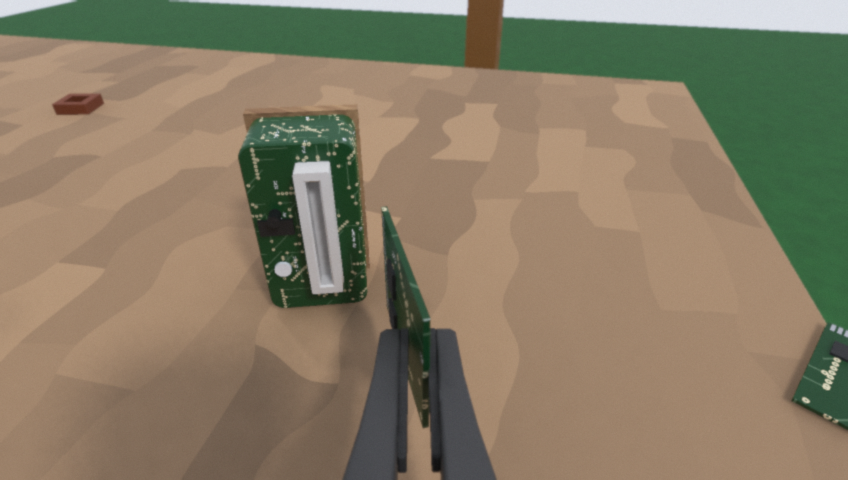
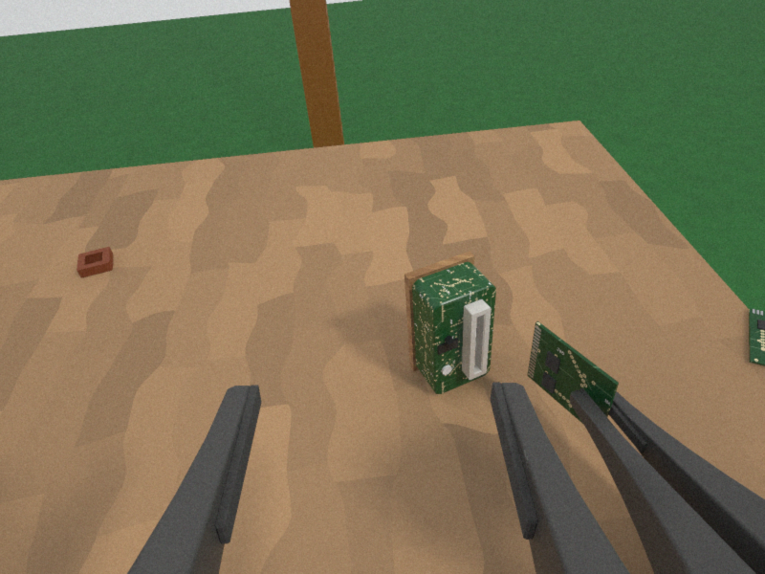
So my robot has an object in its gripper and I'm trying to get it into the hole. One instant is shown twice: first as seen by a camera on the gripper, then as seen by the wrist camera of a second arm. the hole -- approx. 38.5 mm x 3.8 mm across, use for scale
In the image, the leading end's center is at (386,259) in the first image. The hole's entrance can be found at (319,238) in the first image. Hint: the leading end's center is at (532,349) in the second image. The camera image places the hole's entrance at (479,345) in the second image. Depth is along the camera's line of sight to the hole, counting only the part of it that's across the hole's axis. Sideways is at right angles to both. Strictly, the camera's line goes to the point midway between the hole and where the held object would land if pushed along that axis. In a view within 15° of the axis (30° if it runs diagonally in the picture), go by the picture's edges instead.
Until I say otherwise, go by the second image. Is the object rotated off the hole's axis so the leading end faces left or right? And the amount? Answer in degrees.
6.7 degrees left
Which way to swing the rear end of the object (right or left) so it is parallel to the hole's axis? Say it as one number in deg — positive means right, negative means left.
-6.7
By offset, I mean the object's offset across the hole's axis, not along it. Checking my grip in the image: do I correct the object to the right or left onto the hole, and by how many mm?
Left, 17.3 mm
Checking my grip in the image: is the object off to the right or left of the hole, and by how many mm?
Right, 17.3 mm
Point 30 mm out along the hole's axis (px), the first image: (313,303)
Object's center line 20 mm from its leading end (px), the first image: (402,306)
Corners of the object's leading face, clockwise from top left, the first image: (380,206), (386,205), (391,305), (386,306)
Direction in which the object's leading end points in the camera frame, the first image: [-0.26, -0.56, 0.79]
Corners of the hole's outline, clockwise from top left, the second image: (477,317), (484,315), (481,371), (474,373)
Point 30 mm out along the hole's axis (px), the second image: (516,389)
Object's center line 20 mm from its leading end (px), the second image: (564,375)
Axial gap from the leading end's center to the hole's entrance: 14.2 mm
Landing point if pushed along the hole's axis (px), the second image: (514,330)
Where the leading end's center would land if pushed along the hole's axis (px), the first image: (384,232)
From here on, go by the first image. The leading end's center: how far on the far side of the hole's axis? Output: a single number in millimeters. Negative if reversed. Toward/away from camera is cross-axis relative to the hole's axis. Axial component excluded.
-2.2
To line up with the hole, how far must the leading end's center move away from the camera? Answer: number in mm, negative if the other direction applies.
2.2
